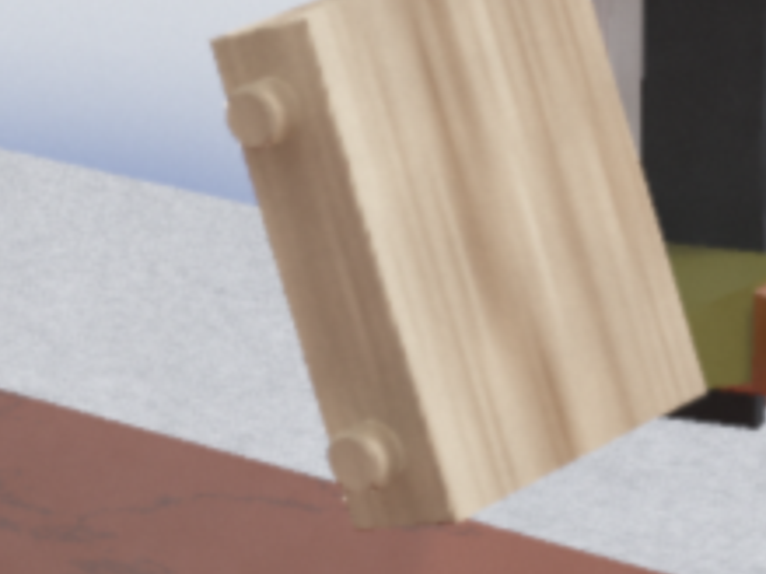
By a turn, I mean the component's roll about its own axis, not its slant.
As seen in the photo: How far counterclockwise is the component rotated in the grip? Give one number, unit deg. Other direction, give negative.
+17.2

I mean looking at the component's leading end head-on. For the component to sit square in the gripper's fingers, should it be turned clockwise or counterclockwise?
Clockwise

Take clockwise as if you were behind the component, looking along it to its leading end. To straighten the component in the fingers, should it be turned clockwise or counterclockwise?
Counterclockwise
